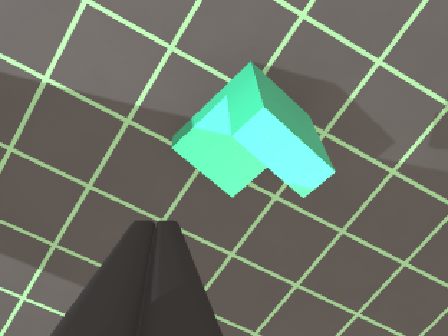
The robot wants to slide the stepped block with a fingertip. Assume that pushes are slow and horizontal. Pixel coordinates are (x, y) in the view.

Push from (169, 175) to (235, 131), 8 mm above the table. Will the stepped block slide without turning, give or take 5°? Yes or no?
Yes
